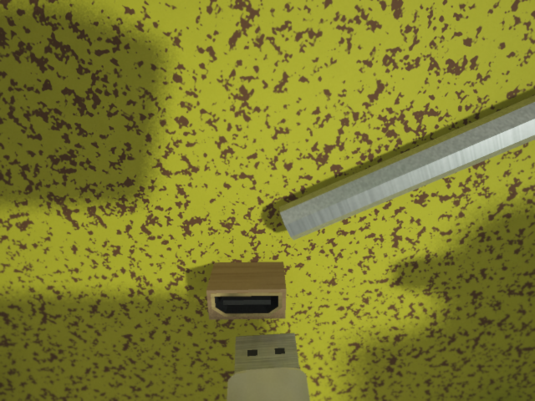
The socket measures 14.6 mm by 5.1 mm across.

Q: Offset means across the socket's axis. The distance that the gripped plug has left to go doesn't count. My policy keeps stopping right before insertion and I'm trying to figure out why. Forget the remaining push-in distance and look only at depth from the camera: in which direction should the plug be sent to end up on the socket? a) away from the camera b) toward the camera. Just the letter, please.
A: b
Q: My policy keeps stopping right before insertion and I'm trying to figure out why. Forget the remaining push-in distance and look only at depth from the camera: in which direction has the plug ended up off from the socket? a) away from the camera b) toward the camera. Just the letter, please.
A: a
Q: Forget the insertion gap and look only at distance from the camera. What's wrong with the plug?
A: Too far from the camera.
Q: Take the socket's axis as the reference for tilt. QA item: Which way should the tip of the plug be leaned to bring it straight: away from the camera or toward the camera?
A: The tip should be leaned 14° away from the camera.
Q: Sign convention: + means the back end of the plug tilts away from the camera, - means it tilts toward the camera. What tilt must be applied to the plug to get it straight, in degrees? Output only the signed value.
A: -14
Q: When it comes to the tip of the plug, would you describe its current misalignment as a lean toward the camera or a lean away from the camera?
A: Toward
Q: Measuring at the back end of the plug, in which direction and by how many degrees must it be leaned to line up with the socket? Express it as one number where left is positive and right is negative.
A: +3°
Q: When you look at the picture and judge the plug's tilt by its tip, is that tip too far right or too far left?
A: The tip is too far left.
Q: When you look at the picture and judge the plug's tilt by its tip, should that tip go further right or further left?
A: The tip should go further right.
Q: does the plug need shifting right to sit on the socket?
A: no
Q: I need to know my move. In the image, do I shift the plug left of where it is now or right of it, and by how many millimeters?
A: Left of it, 4.7 mm
